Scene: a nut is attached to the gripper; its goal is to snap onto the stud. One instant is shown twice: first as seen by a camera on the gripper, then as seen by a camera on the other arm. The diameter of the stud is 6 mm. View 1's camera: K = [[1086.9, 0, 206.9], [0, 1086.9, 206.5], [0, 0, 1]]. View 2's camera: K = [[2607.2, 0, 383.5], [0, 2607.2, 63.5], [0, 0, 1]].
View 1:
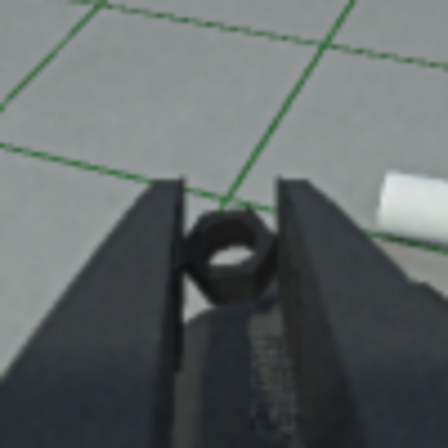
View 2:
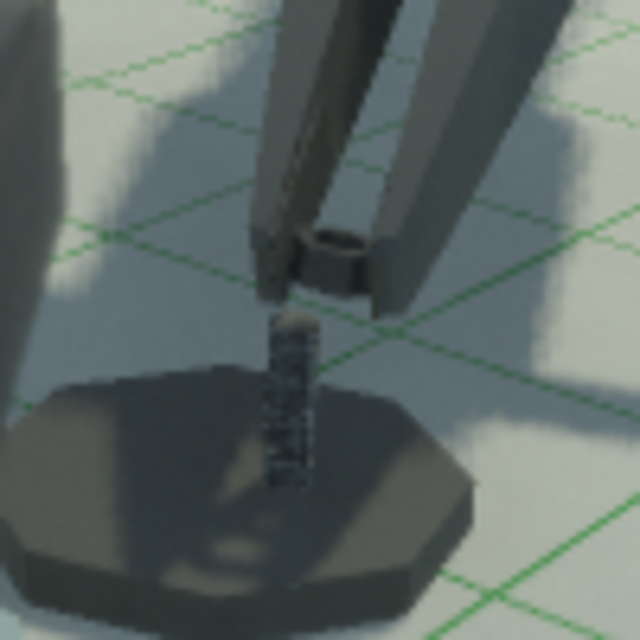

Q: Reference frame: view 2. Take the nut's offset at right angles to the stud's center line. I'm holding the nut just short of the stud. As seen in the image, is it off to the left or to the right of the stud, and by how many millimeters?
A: To the right, 3.9 mm

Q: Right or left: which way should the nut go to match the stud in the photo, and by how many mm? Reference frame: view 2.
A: Left, 3.9 mm

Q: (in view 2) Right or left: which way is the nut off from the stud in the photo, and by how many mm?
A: Right, 3.9 mm

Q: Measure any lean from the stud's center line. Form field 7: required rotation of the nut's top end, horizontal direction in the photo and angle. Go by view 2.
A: Left, 8°

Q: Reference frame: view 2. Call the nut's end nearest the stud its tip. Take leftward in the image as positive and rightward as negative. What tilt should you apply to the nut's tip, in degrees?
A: -8°

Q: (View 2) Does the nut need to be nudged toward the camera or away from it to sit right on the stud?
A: Away from it
